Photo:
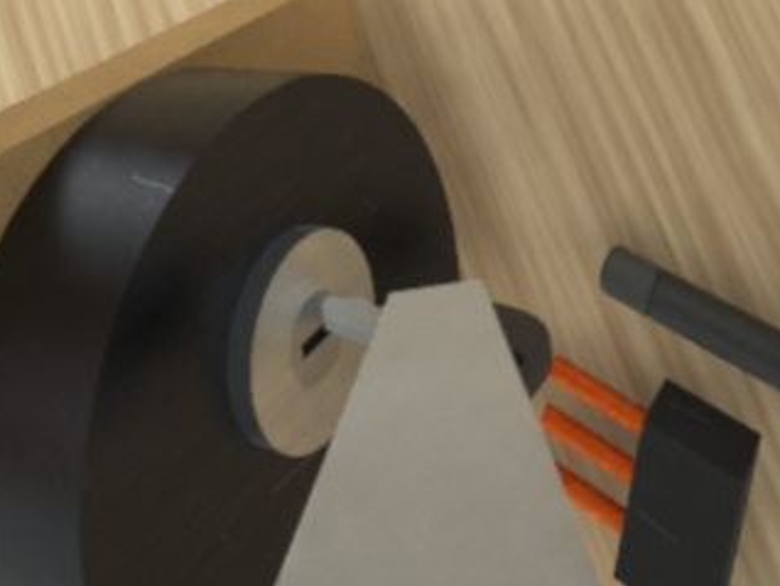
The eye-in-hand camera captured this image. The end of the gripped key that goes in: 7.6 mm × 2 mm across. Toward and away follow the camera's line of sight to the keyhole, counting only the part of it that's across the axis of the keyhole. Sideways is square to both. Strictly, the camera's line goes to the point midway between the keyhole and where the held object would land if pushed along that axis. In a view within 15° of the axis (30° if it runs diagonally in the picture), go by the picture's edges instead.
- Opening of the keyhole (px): [317, 337]
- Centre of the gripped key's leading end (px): [326, 304]
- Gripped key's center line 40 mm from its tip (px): [528, 376]
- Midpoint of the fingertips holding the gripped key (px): [443, 333]
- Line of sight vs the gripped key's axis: 51°
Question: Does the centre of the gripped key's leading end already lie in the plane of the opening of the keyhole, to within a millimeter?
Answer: Yes
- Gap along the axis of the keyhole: 0.3 mm
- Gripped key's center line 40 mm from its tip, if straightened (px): [535, 348]
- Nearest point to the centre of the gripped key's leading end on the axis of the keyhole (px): [318, 337]
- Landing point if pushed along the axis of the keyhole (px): [325, 304]
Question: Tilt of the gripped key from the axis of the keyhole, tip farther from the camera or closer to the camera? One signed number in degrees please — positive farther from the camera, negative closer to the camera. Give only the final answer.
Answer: 1
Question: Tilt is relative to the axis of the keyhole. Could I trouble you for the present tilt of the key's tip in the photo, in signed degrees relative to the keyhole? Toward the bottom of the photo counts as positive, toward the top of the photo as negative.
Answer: -5°
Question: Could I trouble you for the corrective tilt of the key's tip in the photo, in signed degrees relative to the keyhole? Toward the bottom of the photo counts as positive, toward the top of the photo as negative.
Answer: +5°
